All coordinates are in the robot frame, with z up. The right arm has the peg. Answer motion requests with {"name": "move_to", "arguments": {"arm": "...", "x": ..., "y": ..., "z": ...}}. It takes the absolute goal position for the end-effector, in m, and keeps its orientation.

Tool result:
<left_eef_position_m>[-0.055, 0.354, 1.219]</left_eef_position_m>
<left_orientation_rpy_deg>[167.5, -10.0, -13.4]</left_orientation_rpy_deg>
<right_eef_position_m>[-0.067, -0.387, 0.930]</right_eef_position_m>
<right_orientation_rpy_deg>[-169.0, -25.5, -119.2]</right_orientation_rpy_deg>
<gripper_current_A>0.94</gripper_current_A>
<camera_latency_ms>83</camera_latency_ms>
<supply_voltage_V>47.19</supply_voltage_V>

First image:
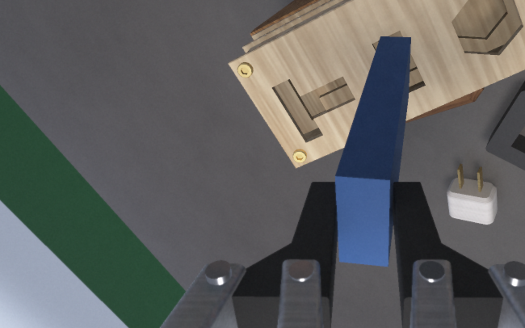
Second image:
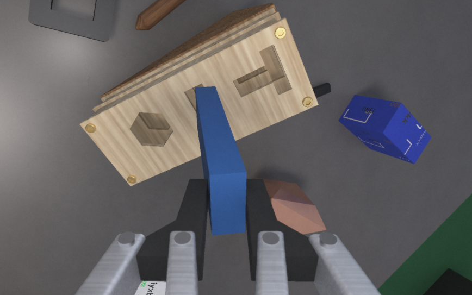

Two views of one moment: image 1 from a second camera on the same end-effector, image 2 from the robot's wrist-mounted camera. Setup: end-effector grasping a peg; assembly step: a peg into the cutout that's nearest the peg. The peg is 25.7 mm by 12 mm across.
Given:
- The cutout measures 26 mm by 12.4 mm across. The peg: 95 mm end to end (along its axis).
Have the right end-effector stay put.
{"name": "move_to", "arguments": {"arm": "right", "x": -0.067, "y": -0.387, "z": 0.930}}
